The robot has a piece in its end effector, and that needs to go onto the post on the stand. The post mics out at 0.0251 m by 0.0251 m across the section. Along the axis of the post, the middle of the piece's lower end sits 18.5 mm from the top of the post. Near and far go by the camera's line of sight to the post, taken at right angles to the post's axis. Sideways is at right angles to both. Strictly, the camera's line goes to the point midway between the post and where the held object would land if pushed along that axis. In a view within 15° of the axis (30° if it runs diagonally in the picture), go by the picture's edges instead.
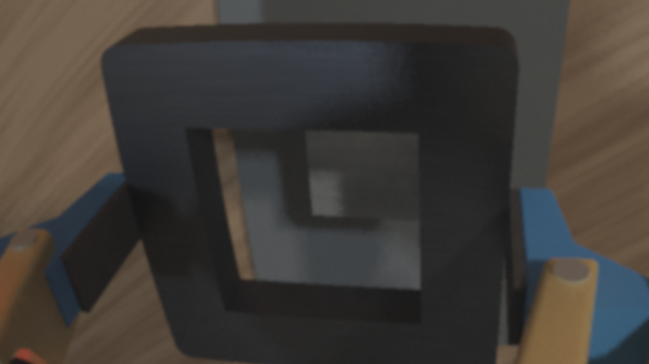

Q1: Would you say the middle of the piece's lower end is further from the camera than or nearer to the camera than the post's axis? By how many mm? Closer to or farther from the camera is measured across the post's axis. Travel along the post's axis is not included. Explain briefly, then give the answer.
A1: Leading end at (320, 202), post at (369, 165)
Gap along the axis ≈ 18.5 mm
Pushed straight on, it lands at (342, 150)
Its miss has a component of 4.8 px nearer to the camera
Scale that way ≈ 4.39 px/mm
Offset = 4.8 / 4.39 = 1.1 mm
Answer: Nearer, 1.1 mm

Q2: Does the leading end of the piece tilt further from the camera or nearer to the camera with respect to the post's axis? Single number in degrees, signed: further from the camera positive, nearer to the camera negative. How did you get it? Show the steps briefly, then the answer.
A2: Leading end at (320, 202)
10 mm back along its center line: (306, 235)
If it were straight, that would be at (306, 236)
The difference has a component of 1.3 px nearer to the camera
At about 4.93 px/mm, that's 1.3 / 4.93 = 0.3 mm
Its rear end leans asin(0.3 / 10) = 2° that way, so its leading end points further from the camera
Answer: 2

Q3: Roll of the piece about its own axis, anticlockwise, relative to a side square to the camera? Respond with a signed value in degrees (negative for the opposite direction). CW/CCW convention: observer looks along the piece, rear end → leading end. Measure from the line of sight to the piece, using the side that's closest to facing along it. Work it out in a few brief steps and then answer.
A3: Across its leading end, its midline runs from (159, 195) to (504, 209)
Square to the camera, that would run from (158, 129) to (483, 271)
So it's rolled about 25° anticlockwise
Answer: 25

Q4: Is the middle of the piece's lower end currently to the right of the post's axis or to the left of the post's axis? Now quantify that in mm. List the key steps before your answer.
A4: Leading end at (320, 202), post at (369, 165)
Gap along the axis ≈ 18.5 mm
Pushed straight on, it lands at (342, 150)
Its miss has a component of 31.2 px to the left
Scale that way ≈ 5.09 px/mm
Offset = 31.2 / 5.09 = 6.1 mm
Answer: Left, 6.1 mm

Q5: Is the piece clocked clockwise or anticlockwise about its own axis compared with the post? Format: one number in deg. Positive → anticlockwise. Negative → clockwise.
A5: 1

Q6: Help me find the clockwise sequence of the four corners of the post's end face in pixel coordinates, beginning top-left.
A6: (303, 104), (434, 110), (431, 222), (312, 214)

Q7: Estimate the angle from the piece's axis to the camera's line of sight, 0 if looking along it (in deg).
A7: 35°

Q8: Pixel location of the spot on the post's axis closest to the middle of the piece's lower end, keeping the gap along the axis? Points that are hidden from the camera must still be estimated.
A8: (352, 219)
